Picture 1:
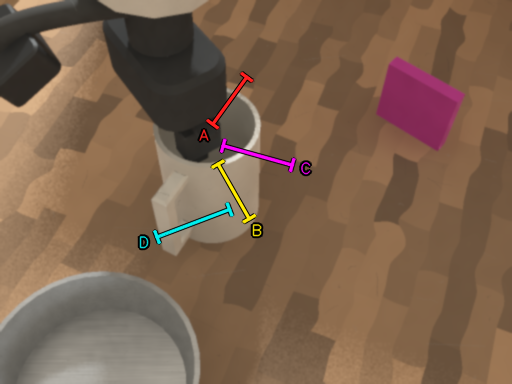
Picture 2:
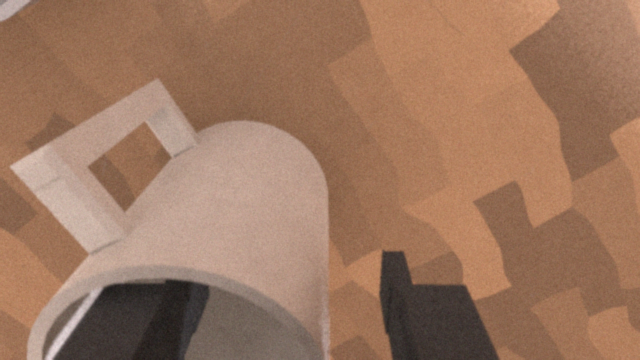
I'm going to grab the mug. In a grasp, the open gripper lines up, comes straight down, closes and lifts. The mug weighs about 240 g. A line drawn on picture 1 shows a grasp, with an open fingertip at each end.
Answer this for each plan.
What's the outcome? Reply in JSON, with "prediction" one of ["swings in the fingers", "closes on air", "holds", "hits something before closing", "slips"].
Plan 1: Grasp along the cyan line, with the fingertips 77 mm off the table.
{"prediction": "closes on air"}
